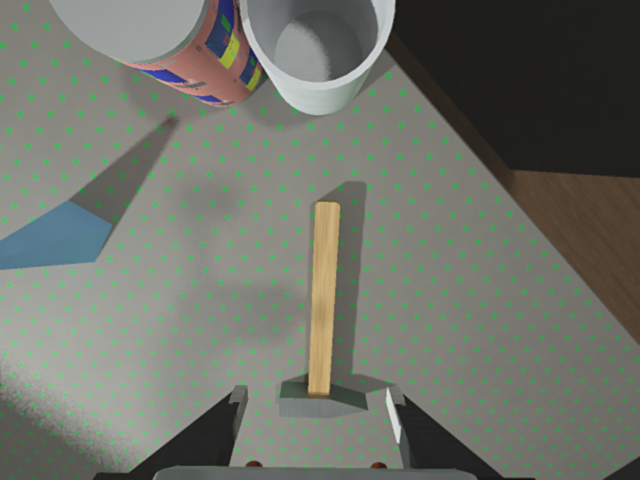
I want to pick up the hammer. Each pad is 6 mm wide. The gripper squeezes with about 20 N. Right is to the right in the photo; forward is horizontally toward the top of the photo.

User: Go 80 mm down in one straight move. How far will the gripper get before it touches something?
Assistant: All the way
